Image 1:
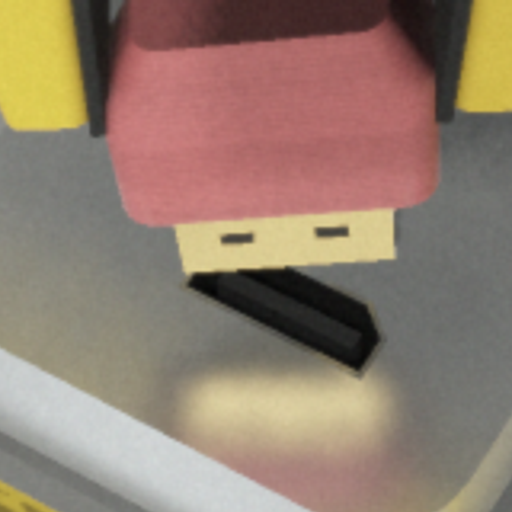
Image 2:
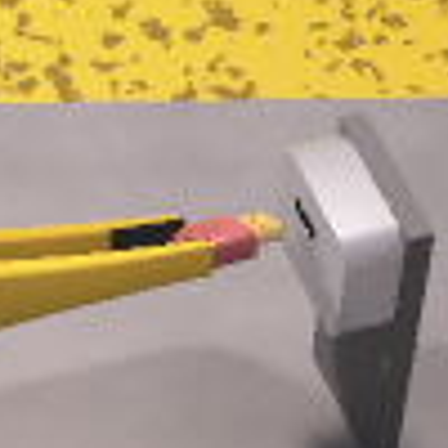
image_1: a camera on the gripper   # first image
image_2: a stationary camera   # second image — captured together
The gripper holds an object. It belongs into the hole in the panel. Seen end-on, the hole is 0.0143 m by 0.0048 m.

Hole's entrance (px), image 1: [288, 302]
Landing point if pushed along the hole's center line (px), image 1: [288, 301]
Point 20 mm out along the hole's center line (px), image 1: [289, 148]
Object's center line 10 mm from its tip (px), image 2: [239, 236]
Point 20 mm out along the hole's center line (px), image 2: [234, 236]
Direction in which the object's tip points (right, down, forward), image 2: [0.93, -0.27, 0.25]
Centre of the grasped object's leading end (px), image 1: [289, 238]
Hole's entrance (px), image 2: [305, 218]
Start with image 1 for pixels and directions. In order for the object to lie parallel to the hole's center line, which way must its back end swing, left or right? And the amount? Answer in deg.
4° right
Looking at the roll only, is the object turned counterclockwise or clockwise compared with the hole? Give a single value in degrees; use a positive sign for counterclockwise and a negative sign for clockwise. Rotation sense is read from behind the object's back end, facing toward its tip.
31
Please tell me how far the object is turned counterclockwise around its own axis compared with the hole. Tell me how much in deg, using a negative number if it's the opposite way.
31
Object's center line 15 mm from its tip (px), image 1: [272, 114]
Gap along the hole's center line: 8.9 mm
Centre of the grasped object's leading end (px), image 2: [273, 226]
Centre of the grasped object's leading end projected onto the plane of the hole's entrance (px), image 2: [305, 218]
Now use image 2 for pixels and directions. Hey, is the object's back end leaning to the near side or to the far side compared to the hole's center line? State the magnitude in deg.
4° to the near side
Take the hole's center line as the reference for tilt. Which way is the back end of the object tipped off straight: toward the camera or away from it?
The back end is tipped toward the camera.
